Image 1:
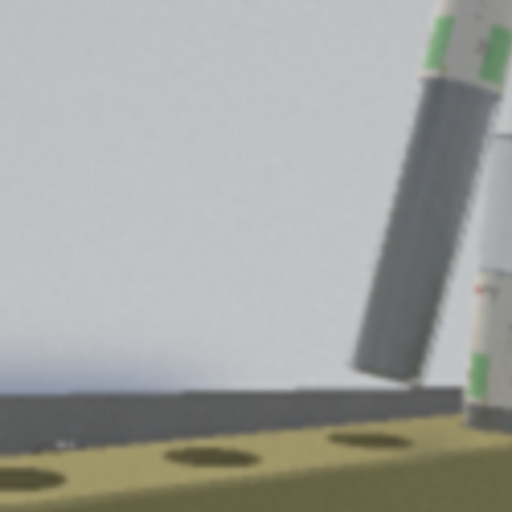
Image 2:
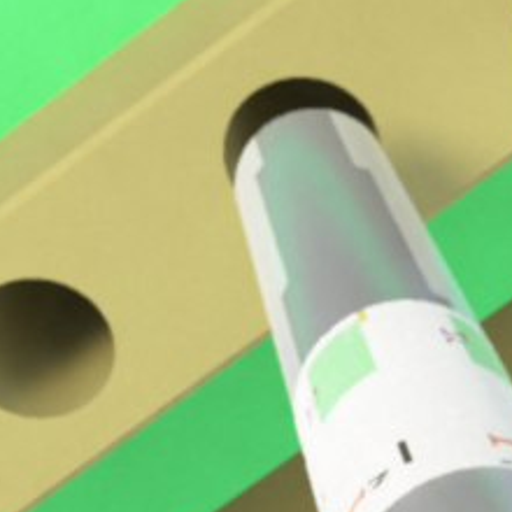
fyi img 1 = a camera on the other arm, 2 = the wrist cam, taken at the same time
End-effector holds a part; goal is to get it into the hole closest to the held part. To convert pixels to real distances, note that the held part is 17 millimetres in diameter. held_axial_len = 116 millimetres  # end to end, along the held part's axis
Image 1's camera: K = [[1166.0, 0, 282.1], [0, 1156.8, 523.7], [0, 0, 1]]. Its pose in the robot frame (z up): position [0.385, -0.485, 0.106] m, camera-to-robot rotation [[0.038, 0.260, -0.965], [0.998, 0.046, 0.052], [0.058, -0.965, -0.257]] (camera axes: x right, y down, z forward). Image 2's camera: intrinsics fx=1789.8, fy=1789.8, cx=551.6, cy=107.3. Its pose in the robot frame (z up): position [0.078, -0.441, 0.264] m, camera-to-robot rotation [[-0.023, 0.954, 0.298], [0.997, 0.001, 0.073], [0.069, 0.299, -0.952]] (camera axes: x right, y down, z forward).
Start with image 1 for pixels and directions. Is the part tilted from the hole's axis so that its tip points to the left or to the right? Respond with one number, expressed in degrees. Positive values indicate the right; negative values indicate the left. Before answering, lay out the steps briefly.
Tip at (384, 376)
50 mm back along its center line: (448, 130)
If it were straight, that would be at (404, 123)
The difference has a component of 44.9 px to the right
At about 5.12 px/mm, that's 44.9 / 5.12 = 8.8 mm
Its back end leans asin(8.8 / 50) = 10° that way, so its tip points to the left
So: -10

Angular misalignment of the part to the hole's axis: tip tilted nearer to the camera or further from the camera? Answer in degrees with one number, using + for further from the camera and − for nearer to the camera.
-3

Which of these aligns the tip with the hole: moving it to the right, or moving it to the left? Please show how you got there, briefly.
Tip at (384, 376), hole at (371, 440)
Gap along the axis ≈ 13.4 mm
Pushed straight in, it lands at (379, 439)
Its miss has a component of 8.0 px to the right
Scale that way ≈ 4.8 px/mm
Offset = 8.0 / 4.8 = 1.7 mm
So: Left

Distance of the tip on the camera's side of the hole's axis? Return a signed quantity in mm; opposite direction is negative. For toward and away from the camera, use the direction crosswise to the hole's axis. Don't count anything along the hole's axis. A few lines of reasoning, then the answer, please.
Image 1: tip at (384, 376), hole at (371, 440)
Image 2: tip at (311, 180), hole at (302, 152)
Let g be the gap along the axis, d the offset away from image 1's camera, and s the offset to the right in image 1
s ≈ 1.7 mm
In image 1 it looks 13.4 mm out along the axis: 0.98 g + 0.18 d = 13.4
In image 2 it looks 2.9 mm out along the axis: 0.33 g - 0.94 d - 0.07 s = 2.9
Solving: g = 13.4 mm, d = 1.5 mm
So: -1.5
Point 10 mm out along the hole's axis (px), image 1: (374, 393)
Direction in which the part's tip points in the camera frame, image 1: [-0.24, 0.95, 0.22]
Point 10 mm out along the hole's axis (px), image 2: (297, 180)
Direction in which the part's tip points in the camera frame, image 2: [-0.25, -0.27, 0.93]
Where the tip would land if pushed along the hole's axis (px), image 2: (318, 141)

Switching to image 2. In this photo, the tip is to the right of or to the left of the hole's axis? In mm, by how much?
1.6 mm right
